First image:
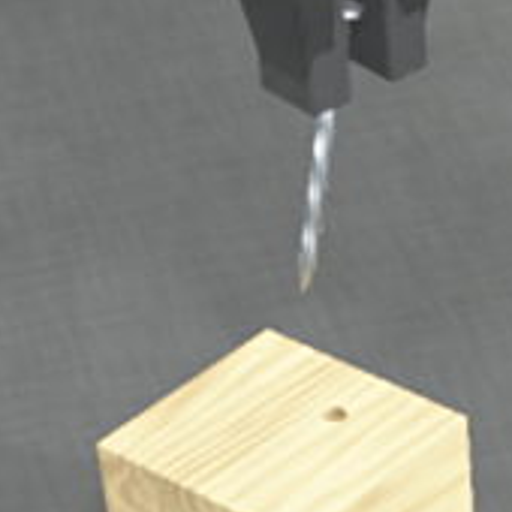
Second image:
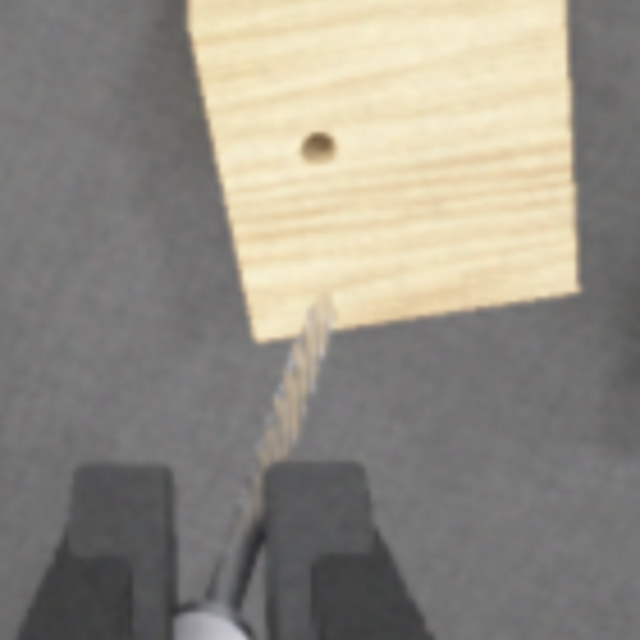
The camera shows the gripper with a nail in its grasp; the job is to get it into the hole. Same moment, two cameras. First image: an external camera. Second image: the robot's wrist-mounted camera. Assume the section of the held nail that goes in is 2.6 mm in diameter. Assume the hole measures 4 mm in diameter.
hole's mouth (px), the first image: (334, 414)
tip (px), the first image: (304, 290)
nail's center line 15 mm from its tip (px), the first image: (317, 192)
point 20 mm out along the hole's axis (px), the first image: (323, 299)
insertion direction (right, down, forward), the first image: [0.07, 0.76, 0.65]
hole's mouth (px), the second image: (318, 149)
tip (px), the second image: (329, 289)
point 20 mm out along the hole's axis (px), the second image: (337, 247)
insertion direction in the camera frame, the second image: [0.02, -0.50, 0.87]
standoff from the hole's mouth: 18.9 mm
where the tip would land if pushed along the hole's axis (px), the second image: (313, 193)
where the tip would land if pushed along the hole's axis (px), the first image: (314, 398)
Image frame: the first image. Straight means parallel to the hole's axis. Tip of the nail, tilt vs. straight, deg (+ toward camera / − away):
10.1°
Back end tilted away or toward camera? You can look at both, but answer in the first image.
away
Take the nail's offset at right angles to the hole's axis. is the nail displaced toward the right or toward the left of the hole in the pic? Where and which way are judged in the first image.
toward the left
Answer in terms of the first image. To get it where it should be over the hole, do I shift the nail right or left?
right
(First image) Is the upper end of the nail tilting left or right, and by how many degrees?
Right, 12.6 degrees
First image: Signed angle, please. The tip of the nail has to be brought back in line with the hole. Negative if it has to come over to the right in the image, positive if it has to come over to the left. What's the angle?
-12.6°
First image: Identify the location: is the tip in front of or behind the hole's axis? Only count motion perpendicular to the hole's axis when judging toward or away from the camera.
behind
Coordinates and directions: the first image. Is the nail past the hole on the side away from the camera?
Yes
